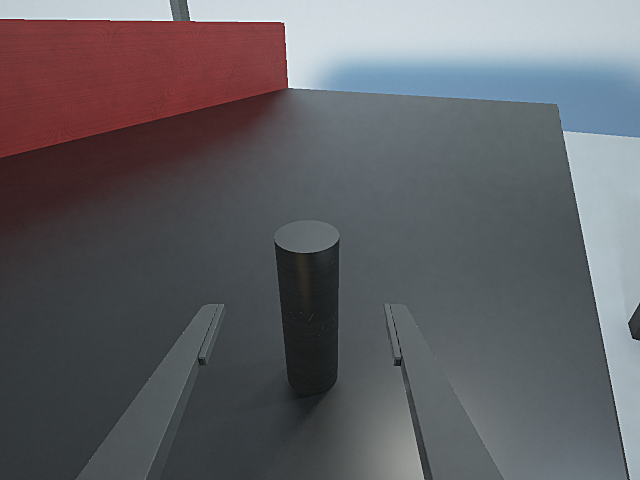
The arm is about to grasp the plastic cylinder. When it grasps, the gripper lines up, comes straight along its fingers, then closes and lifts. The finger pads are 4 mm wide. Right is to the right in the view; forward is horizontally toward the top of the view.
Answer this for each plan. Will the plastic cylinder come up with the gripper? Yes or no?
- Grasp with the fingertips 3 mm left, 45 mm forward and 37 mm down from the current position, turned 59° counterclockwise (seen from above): Yes
